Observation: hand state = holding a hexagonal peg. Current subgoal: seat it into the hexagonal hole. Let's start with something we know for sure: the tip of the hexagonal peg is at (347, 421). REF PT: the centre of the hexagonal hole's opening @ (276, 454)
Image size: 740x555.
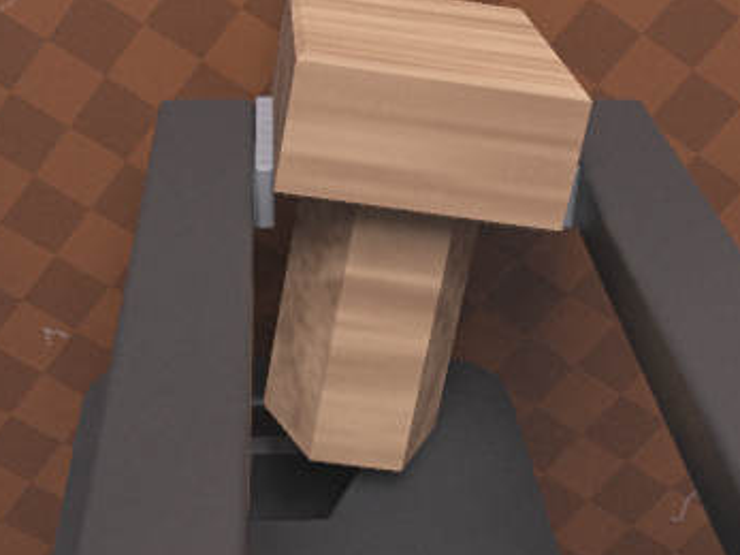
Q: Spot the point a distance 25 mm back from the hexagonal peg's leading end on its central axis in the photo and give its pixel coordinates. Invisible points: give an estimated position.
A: (377, 269)

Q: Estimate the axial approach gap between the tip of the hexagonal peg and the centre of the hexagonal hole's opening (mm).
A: 3.8

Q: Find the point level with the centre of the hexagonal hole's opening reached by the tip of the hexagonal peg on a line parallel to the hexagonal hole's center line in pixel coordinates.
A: (347, 442)

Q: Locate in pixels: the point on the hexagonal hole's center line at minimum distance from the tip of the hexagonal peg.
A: (276, 433)

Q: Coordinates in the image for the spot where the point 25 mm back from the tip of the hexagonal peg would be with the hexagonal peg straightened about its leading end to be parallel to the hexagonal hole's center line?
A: (352, 276)

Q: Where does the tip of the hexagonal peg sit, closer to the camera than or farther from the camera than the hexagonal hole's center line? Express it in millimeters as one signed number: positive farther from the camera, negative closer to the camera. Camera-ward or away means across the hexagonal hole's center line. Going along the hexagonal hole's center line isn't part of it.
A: 3.0

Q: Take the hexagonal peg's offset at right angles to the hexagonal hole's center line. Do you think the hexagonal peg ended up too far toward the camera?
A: No

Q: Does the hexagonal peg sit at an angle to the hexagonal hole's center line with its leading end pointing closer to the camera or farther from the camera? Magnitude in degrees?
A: 6° closer

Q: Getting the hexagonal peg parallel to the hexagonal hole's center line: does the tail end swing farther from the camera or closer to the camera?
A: Closer
